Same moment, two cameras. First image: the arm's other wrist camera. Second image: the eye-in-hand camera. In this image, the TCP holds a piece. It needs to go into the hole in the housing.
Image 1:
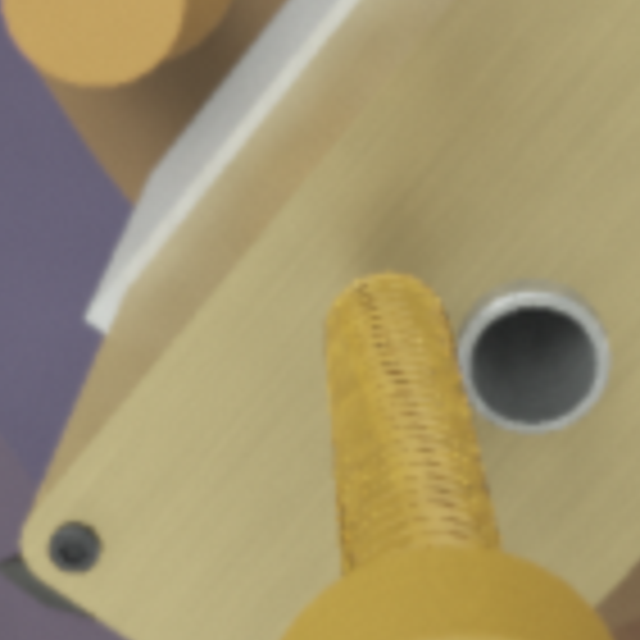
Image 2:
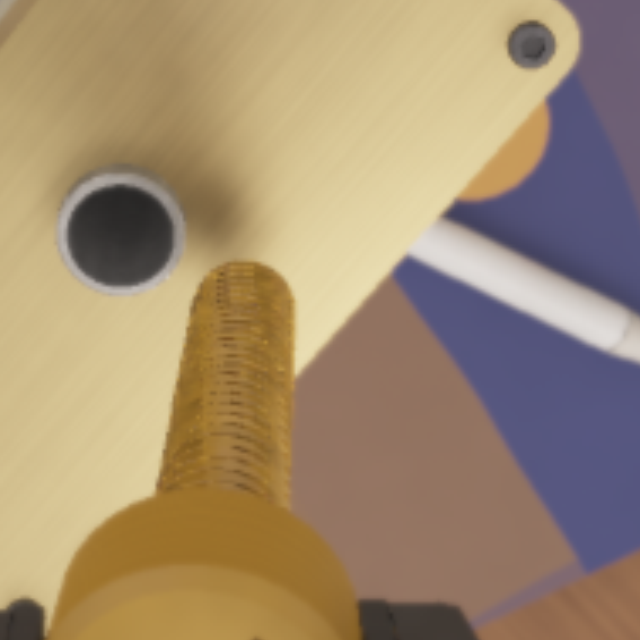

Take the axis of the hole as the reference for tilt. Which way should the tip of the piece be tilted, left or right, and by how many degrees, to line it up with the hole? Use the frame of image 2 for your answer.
Left, 4 degrees
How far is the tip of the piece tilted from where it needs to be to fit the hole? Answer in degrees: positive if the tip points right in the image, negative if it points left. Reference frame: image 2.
+4°
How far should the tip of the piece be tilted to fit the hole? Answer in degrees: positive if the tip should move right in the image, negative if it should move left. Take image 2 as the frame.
-4°
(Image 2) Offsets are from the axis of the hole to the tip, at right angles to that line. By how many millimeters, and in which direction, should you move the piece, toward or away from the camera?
6.1 mm toward the camera
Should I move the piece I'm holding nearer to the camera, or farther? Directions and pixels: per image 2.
I should move it nearer.
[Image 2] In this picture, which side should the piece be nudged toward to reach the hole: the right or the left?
It should be nudged toward the left.
